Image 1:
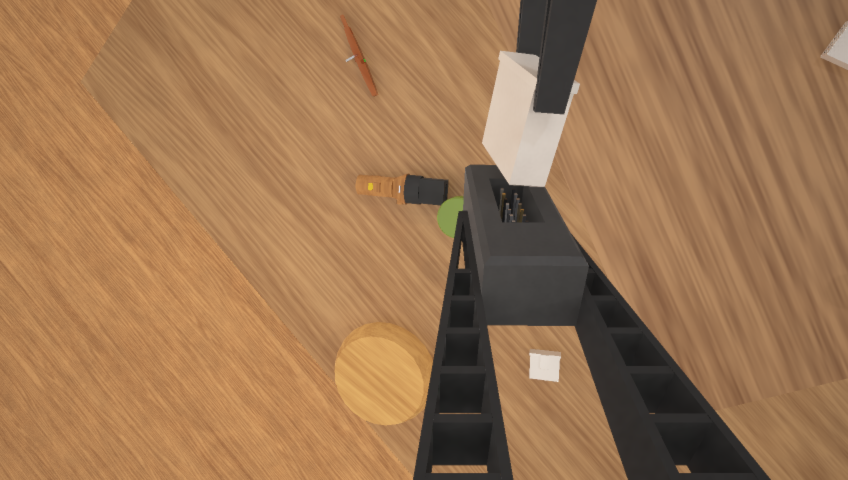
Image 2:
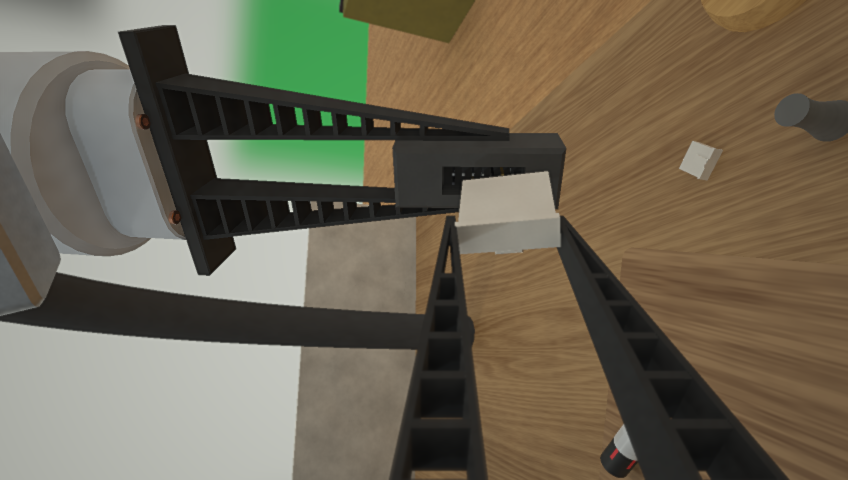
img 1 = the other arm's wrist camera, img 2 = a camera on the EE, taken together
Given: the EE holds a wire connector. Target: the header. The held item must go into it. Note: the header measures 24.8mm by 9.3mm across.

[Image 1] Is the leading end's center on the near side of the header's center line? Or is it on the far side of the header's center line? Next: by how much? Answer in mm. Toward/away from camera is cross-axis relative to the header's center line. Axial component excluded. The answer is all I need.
far side, 6 mm
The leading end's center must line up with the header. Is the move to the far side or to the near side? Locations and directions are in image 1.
near side
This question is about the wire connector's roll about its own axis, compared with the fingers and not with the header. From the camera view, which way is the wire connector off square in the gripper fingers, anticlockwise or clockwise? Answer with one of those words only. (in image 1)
anticlockwise
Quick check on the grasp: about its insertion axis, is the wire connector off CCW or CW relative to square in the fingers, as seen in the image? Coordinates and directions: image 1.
CCW
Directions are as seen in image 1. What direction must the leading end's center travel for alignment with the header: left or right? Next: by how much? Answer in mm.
right, 2 mm
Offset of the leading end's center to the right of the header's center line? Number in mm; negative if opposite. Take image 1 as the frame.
-2
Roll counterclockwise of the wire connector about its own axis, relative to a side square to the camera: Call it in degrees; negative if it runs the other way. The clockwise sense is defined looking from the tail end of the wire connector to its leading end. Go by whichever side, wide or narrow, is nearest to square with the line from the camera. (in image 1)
+23
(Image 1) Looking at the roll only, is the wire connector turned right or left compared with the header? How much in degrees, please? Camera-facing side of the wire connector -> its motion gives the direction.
right, 9°
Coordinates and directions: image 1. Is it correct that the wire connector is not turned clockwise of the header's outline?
Yes
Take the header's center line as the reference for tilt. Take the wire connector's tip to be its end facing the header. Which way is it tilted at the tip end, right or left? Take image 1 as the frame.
left
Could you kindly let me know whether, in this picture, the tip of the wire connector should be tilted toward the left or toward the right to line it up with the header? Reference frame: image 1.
The tip should be tilted toward the right.
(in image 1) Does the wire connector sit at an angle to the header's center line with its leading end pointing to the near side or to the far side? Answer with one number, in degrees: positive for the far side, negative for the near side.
+1
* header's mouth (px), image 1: (514, 198)
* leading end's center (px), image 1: (510, 164)
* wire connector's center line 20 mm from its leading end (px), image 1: (532, 81)
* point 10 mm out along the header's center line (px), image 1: (518, 158)
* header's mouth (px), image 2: (482, 181)
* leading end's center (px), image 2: (505, 188)
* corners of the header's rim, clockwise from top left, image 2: (442, 166), (525, 167), (522, 195), (442, 194)
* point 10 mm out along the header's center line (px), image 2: (484, 194)
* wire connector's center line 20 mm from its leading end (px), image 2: (507, 228)
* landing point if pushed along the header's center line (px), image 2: (504, 180)
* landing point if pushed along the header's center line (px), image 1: (508, 187)
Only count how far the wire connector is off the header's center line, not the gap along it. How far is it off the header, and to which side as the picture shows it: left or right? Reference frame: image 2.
6 mm to the right
